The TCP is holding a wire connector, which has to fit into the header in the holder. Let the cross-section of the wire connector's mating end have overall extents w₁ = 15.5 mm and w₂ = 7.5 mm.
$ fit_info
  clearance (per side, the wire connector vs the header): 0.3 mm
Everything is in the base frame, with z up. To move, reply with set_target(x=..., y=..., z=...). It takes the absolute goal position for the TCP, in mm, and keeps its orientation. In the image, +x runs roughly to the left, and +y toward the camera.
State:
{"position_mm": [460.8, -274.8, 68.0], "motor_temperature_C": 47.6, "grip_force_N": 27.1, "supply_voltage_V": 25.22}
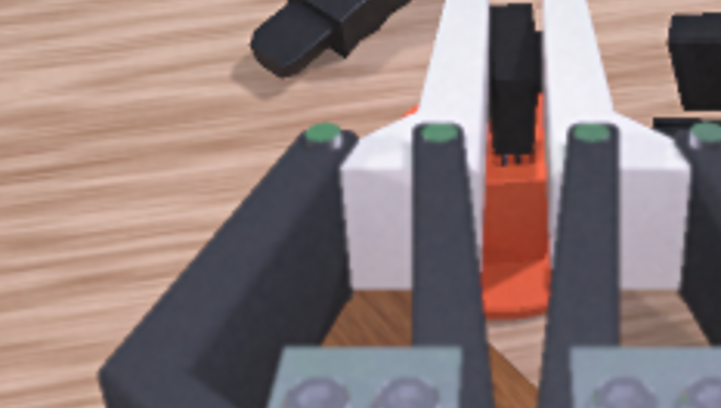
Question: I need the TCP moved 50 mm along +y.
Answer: set_target(x=460.8, y=-224.8, z=68.0)
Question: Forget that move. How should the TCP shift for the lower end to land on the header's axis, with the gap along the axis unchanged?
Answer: set_target(x=460.7, y=-274.7, z=68.0)
